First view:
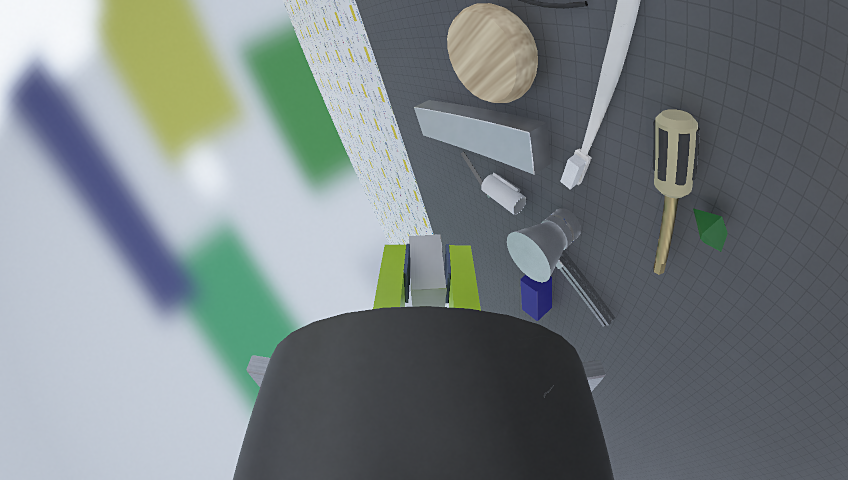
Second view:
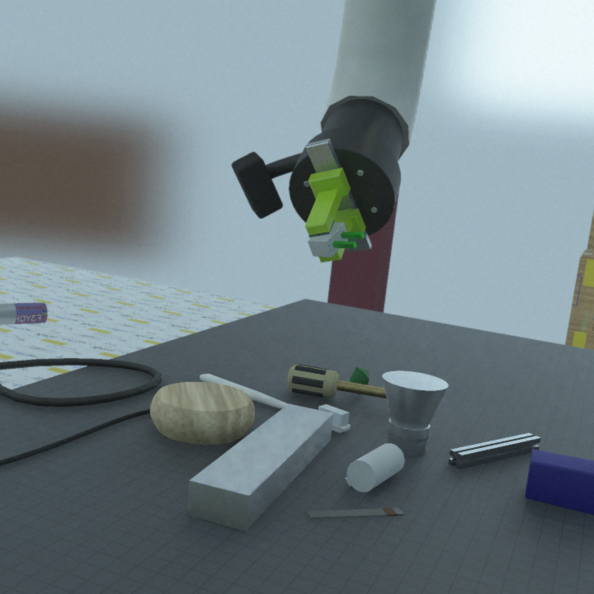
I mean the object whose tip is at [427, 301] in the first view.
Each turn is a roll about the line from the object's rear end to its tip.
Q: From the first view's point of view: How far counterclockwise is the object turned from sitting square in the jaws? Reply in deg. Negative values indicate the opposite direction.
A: 4
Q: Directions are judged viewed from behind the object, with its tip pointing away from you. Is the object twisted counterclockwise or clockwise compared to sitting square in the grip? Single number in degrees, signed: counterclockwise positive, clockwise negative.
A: 4
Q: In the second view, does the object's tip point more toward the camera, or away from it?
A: Toward
